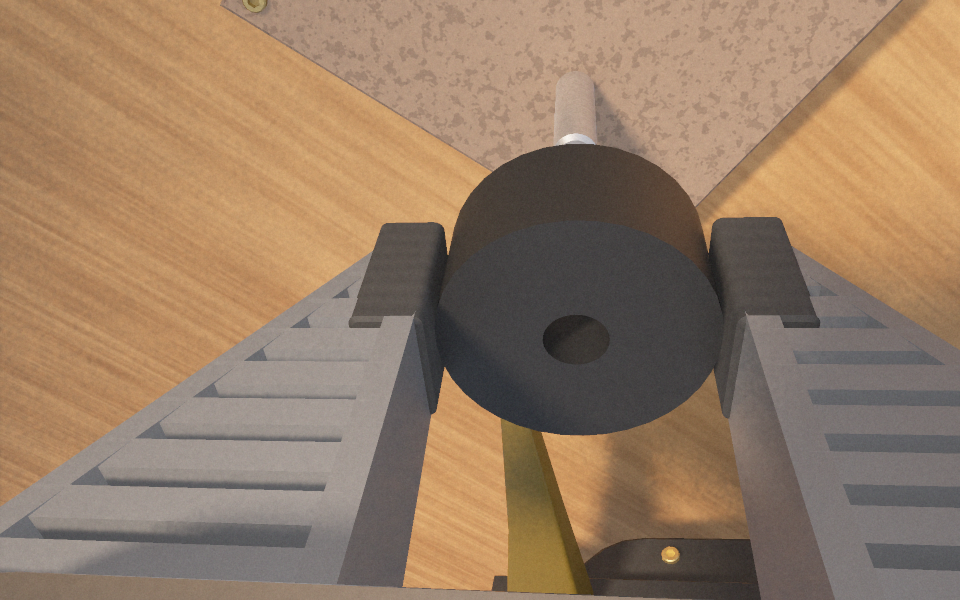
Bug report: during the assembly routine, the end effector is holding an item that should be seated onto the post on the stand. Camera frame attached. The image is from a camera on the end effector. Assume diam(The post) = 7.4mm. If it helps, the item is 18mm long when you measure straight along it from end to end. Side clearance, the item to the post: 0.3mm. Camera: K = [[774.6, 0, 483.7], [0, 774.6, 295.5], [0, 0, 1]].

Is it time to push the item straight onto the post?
Yes. It's lined up and straight, so guide it straight on.
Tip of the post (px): [575, 156]
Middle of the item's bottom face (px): [575, 254]
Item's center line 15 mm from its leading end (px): [576, 326]
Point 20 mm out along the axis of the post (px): [575, 221]
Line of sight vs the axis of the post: 28°
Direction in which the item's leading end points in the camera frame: [0.09, -0.62, 0.78]
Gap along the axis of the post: 29 mm
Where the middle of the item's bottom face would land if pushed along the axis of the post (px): [575, 154]
